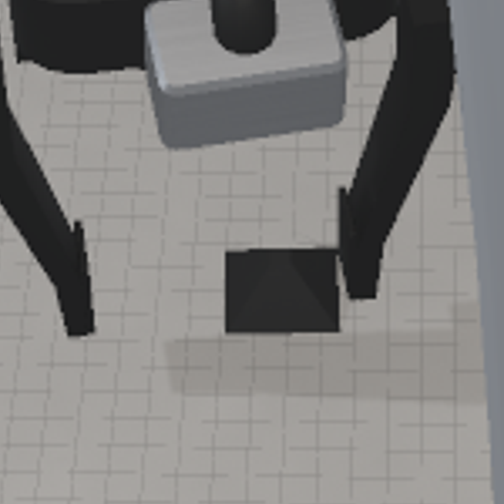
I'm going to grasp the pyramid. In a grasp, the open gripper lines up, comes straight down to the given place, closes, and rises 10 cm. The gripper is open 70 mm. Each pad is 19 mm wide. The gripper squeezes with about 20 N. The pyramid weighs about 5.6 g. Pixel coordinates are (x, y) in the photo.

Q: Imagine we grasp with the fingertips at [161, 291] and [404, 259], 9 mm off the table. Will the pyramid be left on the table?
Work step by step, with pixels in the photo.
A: Way in: clear.
The fingers overlap it by 6 mm from their tips.
They meet a corner or a slope.
That's too steep for friction to hold.
Answer: Yes.
